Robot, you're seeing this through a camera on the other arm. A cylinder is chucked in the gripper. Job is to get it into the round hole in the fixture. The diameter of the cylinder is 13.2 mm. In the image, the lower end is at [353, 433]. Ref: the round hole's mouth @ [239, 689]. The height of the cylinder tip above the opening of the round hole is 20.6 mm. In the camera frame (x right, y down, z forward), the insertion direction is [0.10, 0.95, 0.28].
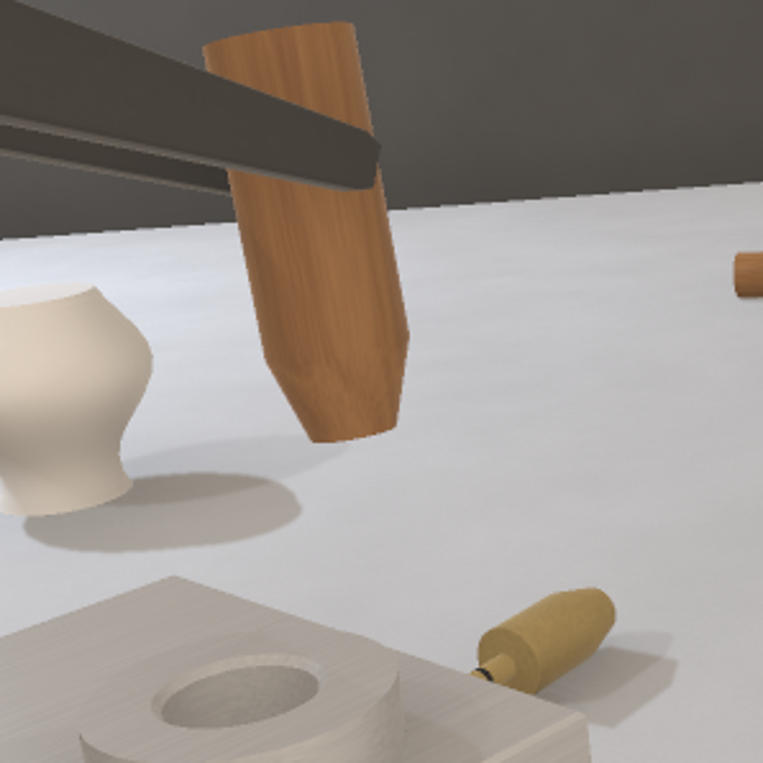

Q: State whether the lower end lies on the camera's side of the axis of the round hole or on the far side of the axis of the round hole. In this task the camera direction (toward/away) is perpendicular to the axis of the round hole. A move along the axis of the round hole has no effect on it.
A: Far side

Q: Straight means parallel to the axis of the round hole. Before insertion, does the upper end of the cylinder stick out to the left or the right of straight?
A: left

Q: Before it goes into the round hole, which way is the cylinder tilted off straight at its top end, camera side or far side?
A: Far side

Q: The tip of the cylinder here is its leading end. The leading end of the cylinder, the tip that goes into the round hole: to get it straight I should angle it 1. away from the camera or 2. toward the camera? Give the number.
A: 1

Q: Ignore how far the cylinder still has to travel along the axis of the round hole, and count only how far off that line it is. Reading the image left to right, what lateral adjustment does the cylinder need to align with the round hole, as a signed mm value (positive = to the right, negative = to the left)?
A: -14 mm

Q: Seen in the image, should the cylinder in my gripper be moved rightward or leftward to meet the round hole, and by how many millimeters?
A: Leftward, 14 mm
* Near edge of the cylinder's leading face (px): [356, 439]
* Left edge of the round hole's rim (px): [160, 703]
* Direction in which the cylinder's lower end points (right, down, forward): [0.16, 0.97, 0.19]
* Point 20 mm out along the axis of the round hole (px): [203, 477]
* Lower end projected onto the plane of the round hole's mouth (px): [383, 642]
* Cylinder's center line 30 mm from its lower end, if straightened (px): [306, 96]
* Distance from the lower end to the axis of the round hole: 15 mm
